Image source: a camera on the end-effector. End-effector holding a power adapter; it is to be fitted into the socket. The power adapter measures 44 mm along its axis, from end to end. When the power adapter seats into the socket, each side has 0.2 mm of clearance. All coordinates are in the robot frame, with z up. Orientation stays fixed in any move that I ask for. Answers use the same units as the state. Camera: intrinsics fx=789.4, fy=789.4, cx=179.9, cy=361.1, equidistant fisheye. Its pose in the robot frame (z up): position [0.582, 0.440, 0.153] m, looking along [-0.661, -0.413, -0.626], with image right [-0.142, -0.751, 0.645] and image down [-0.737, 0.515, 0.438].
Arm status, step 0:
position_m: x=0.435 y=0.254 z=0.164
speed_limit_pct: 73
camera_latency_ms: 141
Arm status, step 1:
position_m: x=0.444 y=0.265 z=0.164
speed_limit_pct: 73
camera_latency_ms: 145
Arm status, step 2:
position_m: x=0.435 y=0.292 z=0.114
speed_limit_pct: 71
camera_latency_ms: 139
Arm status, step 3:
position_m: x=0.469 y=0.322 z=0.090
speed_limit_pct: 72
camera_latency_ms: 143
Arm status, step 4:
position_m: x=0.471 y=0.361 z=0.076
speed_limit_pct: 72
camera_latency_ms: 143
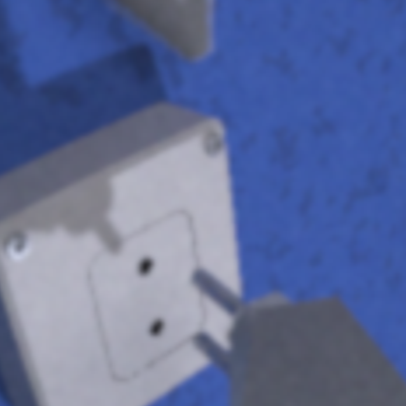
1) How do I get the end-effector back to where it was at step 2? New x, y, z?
x=0.435 y=0.292 z=0.114
